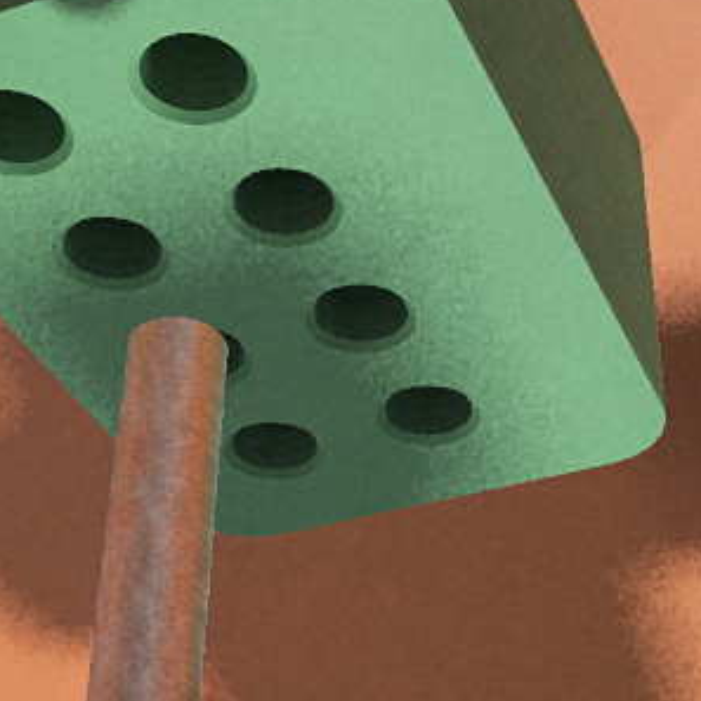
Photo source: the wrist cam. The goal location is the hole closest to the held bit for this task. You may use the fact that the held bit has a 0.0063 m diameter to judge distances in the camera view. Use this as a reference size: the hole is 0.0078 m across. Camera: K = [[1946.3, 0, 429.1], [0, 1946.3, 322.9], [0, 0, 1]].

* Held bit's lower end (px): (178, 339)
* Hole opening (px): (192, 79)
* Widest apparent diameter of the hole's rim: 111 px
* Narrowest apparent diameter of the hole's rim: 77 px
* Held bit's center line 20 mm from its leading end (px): (151, 615)
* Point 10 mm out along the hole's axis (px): (181, 186)
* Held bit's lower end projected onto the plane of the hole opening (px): (203, 94)
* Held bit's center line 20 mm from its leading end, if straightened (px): (151, 615)
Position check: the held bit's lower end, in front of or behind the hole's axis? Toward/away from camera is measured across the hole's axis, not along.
Behind
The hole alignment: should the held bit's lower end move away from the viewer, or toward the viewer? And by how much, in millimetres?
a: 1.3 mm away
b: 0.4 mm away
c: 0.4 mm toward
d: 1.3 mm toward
d
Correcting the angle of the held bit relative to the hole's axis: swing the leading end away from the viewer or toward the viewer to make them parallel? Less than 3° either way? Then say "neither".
neither
